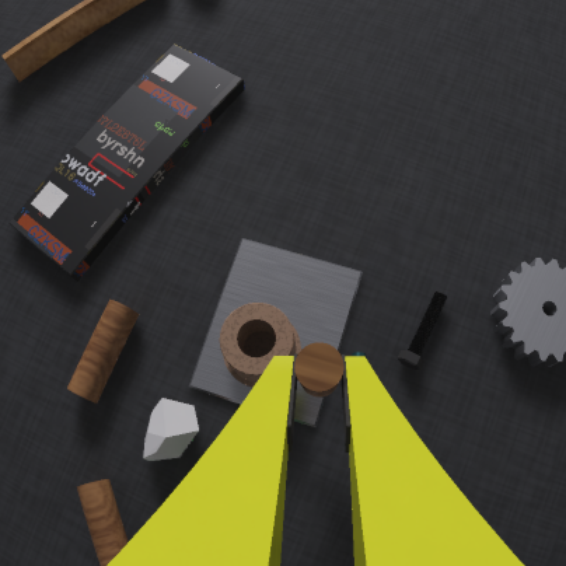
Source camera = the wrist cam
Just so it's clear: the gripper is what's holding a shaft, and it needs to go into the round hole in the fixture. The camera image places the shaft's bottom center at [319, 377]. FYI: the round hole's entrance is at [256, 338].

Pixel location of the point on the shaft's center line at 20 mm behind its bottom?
[319, 373]

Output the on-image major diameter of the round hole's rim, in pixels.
39

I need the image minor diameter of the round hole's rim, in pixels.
38

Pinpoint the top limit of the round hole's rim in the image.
[256, 319]

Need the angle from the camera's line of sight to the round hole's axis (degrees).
14.2

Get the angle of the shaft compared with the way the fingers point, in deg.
33.7

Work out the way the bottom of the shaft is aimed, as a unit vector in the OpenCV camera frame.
[0.01, 0.20, 0.98]

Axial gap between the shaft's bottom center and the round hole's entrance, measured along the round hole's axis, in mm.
Can't tell exactly when looking along the axis: probably 0 to 15 mm. A look from the side would settle it.

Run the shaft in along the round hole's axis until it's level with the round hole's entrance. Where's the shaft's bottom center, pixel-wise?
[319, 378]

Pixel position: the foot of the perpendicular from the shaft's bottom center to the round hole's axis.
[255, 336]

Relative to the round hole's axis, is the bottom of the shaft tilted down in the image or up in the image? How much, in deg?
4.5° up

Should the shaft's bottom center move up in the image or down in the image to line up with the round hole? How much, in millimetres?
15.3 mm up

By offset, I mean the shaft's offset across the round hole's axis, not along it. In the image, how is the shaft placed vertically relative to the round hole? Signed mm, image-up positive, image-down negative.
-15.3 mm

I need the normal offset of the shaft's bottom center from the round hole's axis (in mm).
28.2
